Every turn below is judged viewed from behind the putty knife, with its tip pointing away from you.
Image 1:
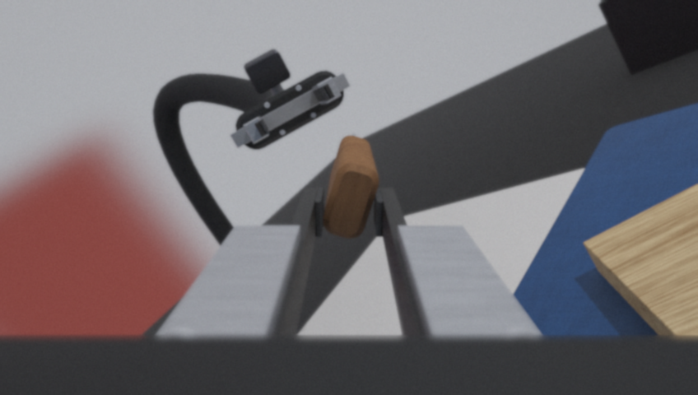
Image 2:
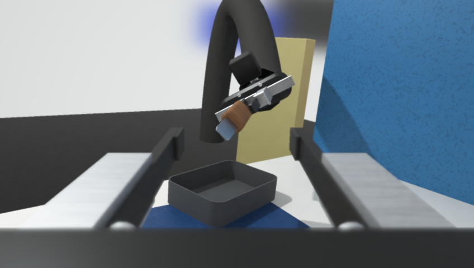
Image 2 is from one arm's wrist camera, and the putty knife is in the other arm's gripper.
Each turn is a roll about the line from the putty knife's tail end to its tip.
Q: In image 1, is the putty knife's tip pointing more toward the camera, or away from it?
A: Away
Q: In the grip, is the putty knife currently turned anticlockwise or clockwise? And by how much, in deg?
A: 17° clockwise
